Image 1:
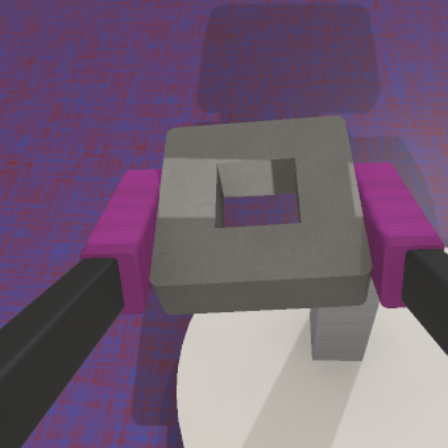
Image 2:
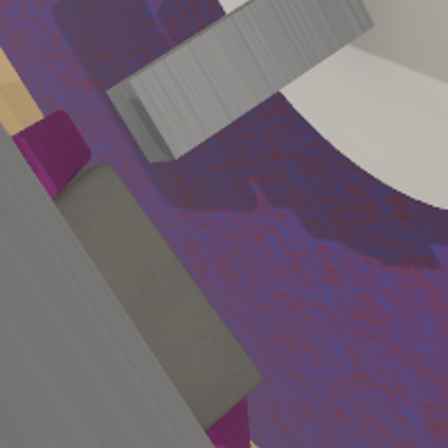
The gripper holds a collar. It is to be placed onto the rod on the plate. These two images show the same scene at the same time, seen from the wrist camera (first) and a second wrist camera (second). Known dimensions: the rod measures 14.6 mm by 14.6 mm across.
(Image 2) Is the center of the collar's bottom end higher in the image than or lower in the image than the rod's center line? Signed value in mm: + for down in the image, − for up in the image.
21

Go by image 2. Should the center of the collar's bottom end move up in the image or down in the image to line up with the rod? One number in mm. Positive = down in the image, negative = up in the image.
-21

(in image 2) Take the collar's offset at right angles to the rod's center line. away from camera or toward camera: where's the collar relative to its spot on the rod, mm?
away from camera, 3 mm

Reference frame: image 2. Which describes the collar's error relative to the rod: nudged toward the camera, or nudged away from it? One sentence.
It's nudged away from the camera.

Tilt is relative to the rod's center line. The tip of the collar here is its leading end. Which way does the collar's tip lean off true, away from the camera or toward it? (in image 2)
Away

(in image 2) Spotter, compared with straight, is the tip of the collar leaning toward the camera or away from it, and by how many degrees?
Away from the camera, 2.4°

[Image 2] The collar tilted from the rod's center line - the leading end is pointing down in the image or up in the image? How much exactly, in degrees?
up, 3.6°

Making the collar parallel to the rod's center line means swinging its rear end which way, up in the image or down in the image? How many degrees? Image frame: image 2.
up, 3.6°

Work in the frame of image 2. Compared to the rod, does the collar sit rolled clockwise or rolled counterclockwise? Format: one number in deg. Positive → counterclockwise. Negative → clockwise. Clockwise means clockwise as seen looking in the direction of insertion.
2.2

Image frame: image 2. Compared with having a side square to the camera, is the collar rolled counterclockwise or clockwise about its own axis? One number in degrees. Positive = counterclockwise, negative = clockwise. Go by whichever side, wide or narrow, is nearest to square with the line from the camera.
-12.0
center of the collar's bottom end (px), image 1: [261, 225]
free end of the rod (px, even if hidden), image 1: [350, 255]
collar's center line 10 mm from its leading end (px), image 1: [257, 198]
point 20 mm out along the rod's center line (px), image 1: [360, 203]
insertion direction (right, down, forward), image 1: [0.04, 0.68, 0.73]
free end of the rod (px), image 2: [139, 124]
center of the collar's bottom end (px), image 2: [147, 271]
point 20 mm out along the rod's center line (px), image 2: [40, 189]
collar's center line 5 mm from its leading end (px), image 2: [124, 290]
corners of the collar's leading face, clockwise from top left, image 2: [48, 181], [108, 159], [267, 381], [175, 353]
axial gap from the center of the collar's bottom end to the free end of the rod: 13 mm
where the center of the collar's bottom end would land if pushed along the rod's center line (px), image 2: [205, 230]
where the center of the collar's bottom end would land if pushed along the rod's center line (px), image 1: [261, 256]
